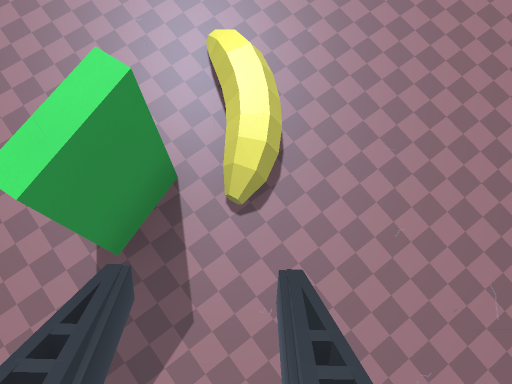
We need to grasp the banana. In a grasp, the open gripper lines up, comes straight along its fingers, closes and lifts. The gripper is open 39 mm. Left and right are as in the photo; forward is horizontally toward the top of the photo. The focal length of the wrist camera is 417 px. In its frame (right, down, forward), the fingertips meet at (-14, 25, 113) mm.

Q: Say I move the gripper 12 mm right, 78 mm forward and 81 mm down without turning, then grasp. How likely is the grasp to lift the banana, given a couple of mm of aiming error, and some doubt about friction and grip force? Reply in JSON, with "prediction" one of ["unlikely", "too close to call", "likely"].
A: {"prediction": "too close to call"}

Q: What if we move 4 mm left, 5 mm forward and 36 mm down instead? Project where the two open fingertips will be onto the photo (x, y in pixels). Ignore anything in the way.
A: (146, 277) and (256, 280)

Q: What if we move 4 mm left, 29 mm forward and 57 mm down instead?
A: (163, 224) and (256, 227)

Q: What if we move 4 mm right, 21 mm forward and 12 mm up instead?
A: (144, 195) and (295, 200)

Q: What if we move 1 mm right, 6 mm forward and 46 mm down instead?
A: (166, 278) and (269, 281)
